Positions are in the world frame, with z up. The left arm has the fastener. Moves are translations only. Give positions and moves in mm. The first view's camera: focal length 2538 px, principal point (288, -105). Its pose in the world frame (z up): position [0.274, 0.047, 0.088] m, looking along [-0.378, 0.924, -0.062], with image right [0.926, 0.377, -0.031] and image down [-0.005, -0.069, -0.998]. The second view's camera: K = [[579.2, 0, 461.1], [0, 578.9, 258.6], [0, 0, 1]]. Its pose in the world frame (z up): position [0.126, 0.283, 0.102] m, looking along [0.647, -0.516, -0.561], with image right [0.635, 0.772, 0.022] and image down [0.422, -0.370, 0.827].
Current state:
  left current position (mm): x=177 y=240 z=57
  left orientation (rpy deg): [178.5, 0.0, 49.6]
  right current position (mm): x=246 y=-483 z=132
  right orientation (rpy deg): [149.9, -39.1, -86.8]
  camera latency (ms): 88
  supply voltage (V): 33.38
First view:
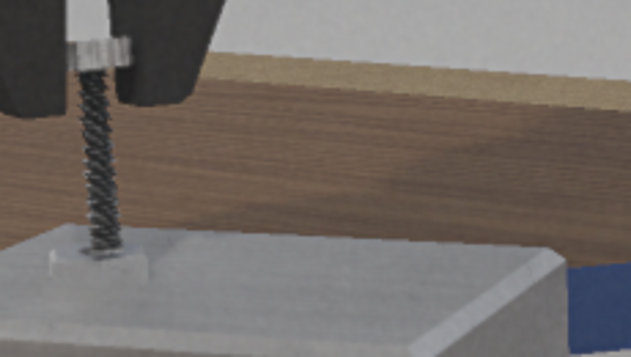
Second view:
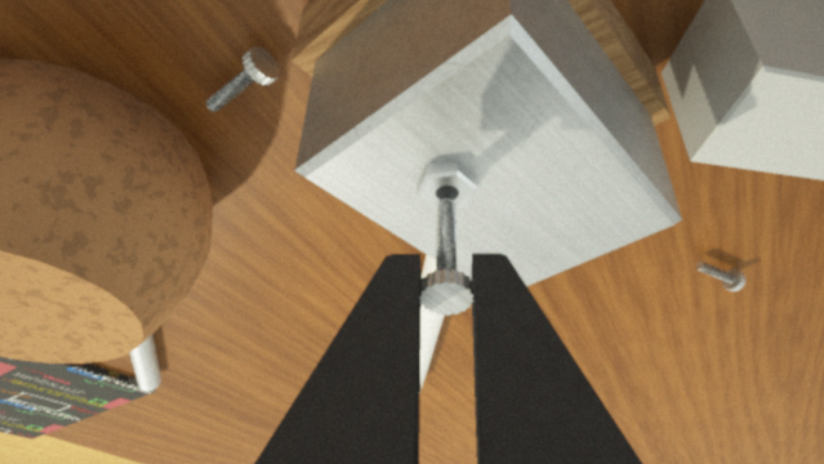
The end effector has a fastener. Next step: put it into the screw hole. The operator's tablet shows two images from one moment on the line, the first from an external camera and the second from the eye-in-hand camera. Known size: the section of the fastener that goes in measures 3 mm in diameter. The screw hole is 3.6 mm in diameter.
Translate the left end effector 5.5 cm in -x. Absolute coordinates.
x=122 y=240 z=57
